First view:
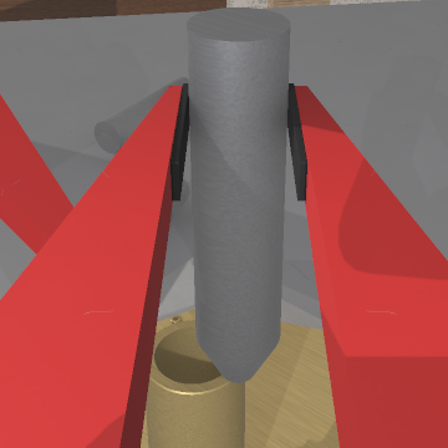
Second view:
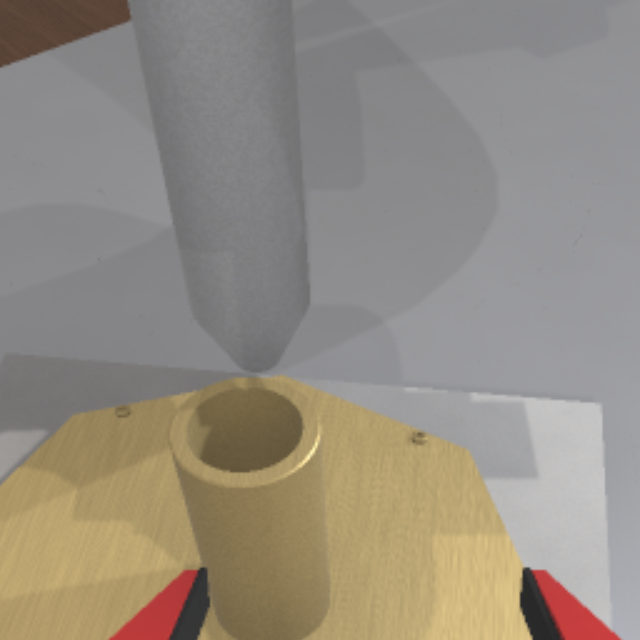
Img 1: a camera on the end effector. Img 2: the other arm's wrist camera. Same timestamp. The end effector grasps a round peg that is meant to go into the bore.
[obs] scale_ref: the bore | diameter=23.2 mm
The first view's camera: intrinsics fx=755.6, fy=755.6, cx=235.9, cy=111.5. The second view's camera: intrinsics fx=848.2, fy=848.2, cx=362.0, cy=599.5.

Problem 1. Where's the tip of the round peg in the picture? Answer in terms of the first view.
(238, 370)

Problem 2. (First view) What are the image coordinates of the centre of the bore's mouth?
(193, 354)

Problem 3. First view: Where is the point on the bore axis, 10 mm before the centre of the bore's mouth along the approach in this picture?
(193, 327)

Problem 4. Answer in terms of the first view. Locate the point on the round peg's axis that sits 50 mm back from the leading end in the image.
(238, 220)

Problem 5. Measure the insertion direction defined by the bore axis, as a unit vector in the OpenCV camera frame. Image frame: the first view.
[0.00, 0.90, 0.44]

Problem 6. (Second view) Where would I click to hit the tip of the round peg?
(257, 356)

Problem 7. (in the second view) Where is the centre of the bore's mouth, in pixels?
(244, 428)

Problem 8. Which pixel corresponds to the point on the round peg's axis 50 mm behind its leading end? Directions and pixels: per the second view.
(224, 102)

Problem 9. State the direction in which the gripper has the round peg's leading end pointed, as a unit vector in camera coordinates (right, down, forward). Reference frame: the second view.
[0.00, 0.55, 0.84]

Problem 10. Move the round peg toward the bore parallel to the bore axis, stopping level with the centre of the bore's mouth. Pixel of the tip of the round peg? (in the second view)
(259, 371)

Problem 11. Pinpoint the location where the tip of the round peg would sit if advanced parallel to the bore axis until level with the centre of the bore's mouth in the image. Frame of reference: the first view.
(238, 380)

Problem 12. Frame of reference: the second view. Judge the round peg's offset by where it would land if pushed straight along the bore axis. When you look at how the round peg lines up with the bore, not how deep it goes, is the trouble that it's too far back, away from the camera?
Yes

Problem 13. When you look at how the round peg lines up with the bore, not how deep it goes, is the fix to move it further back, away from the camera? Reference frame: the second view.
No

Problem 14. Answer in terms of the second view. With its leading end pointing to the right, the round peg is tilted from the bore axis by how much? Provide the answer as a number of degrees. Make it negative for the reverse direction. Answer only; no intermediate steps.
0

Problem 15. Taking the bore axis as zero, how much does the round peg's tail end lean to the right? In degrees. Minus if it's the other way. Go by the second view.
0
